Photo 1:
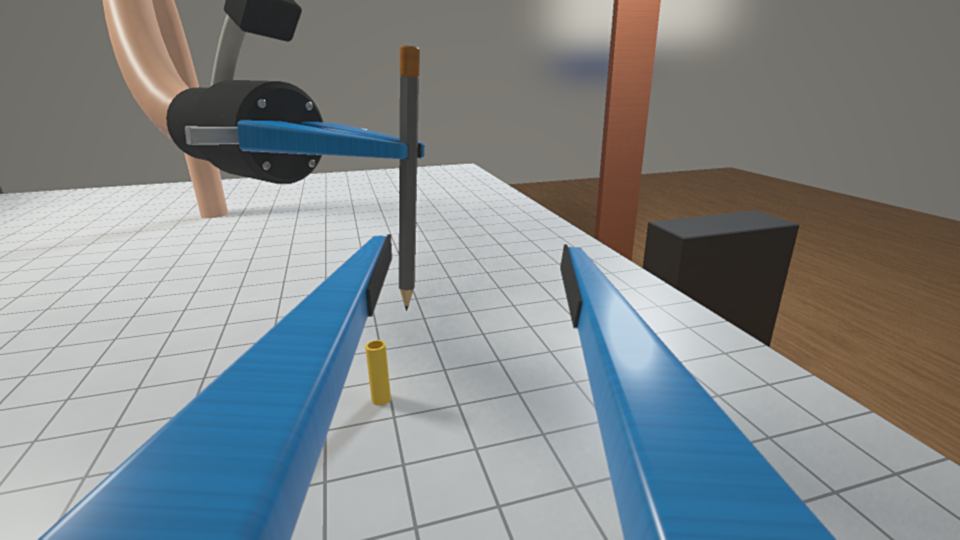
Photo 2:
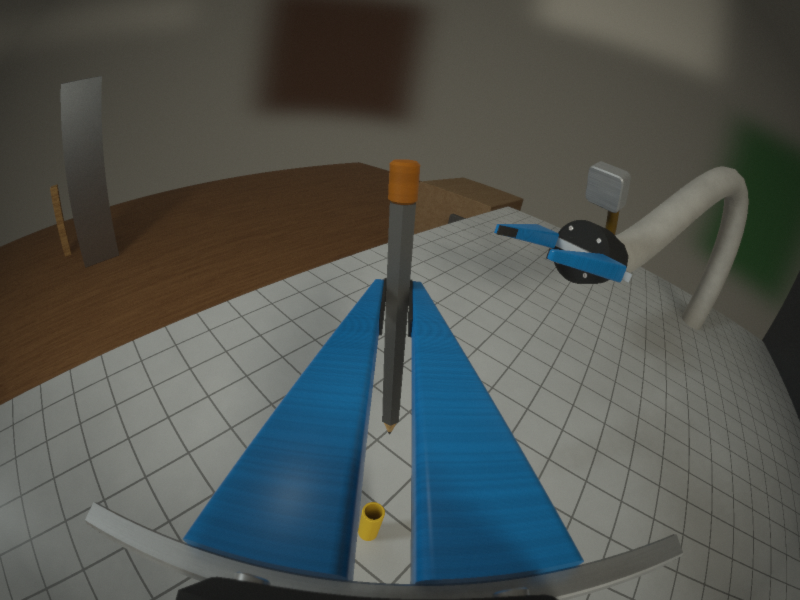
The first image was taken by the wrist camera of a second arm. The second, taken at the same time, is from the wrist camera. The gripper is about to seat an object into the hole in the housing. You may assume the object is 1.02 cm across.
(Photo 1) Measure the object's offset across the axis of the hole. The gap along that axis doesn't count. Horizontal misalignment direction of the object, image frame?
right
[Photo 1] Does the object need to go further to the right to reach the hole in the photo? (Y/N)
N
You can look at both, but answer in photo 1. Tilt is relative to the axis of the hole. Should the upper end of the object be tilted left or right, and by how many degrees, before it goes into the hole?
Left, 5 degrees
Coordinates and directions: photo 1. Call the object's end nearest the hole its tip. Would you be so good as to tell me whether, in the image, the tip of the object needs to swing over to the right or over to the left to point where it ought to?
It needs to swing 5° over to the right.
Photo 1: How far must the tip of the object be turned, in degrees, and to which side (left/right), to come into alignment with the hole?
5 degrees, right
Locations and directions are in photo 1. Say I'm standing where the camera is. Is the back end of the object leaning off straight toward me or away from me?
Away
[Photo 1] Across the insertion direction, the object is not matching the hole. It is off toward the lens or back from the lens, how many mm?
Toward the lens, 28.0 mm.
